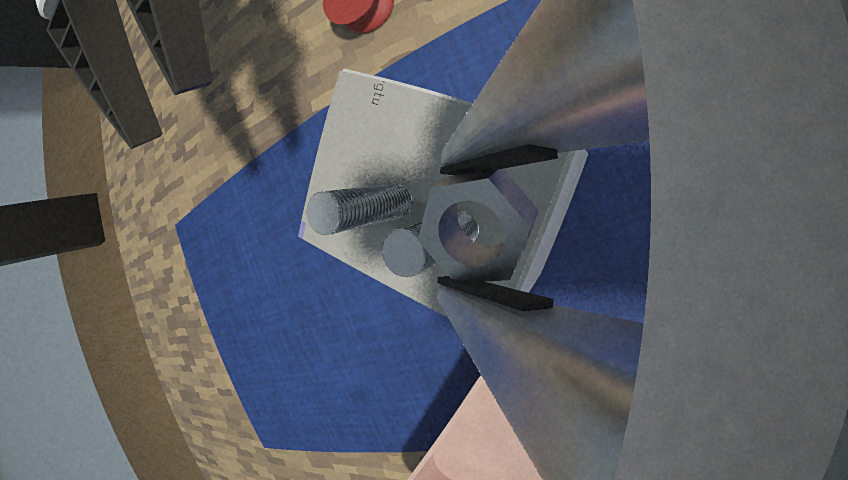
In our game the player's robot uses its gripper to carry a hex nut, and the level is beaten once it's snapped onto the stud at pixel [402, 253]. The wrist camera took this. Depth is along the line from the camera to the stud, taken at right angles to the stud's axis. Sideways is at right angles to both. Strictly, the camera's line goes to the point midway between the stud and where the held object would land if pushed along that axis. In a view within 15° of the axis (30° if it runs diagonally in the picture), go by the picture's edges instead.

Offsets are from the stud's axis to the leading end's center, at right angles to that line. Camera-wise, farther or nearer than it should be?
Nearer
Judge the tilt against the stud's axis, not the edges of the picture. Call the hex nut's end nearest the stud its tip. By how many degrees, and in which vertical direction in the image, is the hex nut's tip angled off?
11° up
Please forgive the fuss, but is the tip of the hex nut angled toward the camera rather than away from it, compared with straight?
Yes
